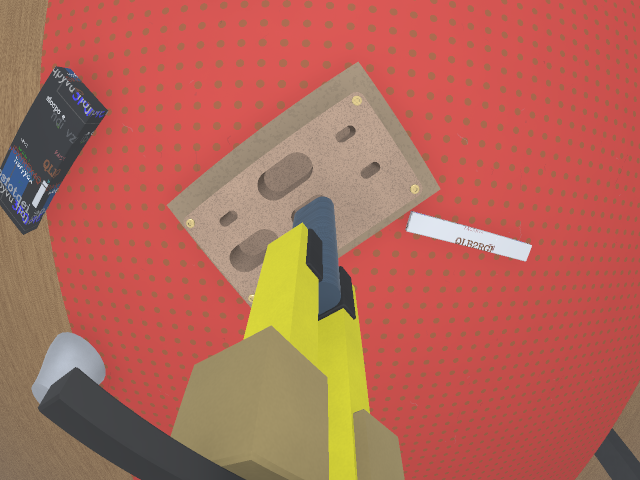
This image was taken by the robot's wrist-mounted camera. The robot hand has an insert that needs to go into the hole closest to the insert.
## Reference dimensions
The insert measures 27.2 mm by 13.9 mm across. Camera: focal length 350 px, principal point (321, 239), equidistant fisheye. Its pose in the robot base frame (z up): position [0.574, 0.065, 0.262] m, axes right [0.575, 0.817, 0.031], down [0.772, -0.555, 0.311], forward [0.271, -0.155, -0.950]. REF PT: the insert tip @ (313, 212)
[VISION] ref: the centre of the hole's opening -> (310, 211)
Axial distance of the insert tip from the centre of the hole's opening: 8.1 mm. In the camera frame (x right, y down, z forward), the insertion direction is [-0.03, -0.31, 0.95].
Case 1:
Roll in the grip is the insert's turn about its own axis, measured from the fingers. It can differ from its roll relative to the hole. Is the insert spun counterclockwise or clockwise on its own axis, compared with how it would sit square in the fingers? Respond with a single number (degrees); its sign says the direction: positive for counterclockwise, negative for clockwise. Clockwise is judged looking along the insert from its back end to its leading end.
0
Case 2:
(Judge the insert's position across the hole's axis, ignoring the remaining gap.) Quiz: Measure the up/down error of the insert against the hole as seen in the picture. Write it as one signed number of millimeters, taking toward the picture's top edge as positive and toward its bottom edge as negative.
+1.2 mm
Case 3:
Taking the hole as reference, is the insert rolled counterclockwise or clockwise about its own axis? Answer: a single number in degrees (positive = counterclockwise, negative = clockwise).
0
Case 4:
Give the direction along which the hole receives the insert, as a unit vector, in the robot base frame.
[0.00, 0.00, -1.00]
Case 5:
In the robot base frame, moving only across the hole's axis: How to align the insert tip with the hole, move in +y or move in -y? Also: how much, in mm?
-y, 2.4 mm
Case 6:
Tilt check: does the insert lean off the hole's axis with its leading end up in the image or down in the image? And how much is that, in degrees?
up, 10°
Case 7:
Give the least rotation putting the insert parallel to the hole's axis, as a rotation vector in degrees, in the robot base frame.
[-7, -7, 0]
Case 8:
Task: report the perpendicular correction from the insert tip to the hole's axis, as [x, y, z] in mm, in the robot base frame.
[-0.2, -2.4, 0.0]
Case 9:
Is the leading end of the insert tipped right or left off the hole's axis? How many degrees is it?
right, 2°
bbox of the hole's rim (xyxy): [291, 194, 330, 227]
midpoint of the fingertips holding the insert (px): (312, 265)
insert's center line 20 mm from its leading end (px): (313, 226)
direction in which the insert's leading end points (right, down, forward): [0.00, -0.47, 0.88]
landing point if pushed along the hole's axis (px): (313, 209)
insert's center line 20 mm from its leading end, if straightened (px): (314, 221)
